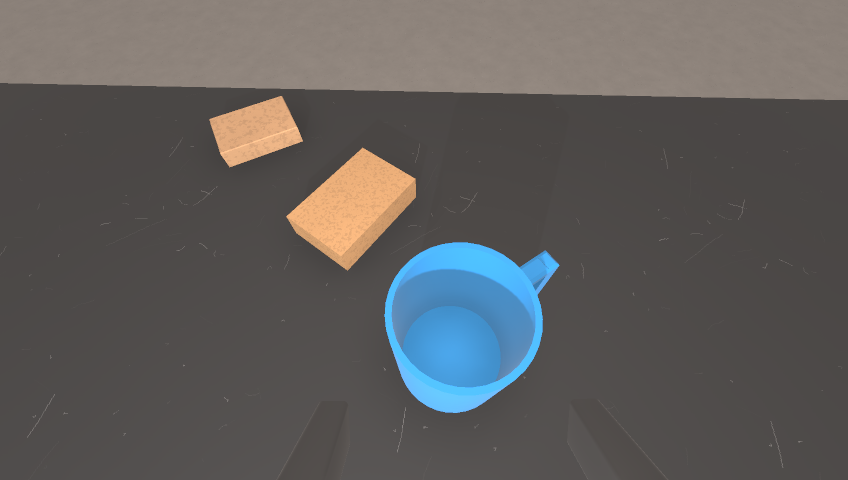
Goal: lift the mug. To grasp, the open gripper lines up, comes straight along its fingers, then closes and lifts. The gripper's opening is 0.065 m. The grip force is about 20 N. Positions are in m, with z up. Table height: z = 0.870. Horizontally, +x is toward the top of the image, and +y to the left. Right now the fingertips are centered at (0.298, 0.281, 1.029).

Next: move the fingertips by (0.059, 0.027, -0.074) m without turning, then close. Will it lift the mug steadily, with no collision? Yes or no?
Yes

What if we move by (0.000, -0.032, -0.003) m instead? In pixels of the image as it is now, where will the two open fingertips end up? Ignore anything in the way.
(456, 424) and (670, 423)

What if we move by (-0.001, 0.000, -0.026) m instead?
(363, 431) and (544, 430)
